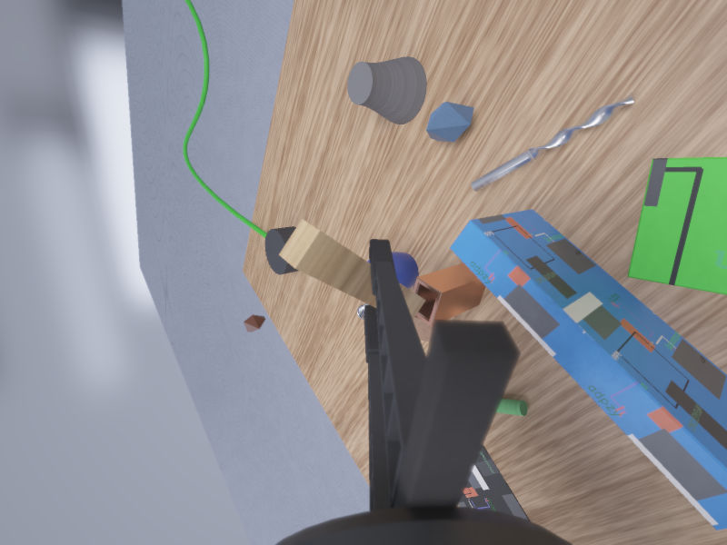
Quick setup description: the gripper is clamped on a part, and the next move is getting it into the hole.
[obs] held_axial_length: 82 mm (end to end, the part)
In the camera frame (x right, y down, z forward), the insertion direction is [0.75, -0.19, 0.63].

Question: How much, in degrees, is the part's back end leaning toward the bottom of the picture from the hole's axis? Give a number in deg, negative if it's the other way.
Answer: -23
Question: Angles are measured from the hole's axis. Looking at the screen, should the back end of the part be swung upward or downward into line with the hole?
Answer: downward
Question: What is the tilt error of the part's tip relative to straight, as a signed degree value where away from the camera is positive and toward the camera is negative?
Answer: +26°
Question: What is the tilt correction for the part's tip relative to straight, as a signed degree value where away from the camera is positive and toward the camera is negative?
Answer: -26°
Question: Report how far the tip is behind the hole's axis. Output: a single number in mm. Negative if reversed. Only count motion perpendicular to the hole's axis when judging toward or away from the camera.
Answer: 0
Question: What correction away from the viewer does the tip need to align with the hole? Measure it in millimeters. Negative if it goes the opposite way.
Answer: 0
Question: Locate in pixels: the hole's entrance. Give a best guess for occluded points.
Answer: [423, 302]
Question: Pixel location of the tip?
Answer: [410, 307]
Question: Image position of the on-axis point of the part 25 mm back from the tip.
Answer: [385, 293]
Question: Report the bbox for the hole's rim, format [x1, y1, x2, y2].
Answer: [412, 284, 435, 320]
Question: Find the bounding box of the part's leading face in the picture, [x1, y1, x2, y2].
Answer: [395, 290, 425, 324]
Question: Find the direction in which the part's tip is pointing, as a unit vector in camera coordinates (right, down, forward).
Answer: [0.54, 0.33, 0.78]
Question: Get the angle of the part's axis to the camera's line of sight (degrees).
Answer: 30
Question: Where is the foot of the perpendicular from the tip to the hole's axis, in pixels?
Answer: [410, 307]
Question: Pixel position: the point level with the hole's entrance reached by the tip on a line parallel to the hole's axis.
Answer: [423, 302]
